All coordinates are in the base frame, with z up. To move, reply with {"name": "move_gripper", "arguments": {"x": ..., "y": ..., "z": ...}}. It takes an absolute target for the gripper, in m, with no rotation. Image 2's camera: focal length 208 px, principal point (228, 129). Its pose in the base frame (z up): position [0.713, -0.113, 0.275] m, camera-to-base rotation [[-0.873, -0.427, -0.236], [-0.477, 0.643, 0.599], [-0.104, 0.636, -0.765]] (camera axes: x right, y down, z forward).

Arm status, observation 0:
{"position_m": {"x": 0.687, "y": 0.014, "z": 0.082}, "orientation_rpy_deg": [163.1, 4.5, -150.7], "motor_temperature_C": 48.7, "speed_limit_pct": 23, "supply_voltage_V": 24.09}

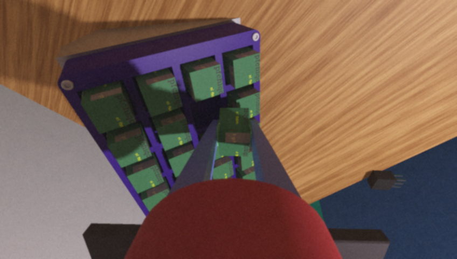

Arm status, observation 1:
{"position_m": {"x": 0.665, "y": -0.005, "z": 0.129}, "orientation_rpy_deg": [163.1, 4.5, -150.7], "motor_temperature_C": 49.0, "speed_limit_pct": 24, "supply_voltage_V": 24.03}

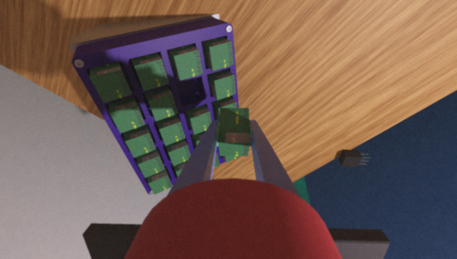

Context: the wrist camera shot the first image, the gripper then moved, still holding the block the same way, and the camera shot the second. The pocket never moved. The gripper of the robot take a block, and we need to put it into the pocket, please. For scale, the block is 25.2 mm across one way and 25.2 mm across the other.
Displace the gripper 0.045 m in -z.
{"name": "move_gripper", "arguments": {"x": 0.665, "y": -0.005, "z": 0.084}}
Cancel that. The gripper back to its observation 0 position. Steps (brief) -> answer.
Now at {"x": 0.665, "y": -0.005, "z": 0.129}
Move by {"x": 0.022, "y": 0.019, "z": -0.047}
x: 0.665 + 0.022 = 0.687
y: -0.005 + 0.019 = 0.014
z: 0.129 - 0.047 = 0.082
=> {"name": "move_gripper", "arguments": {"x": 0.687, "y": 0.014, "z": 0.082}}
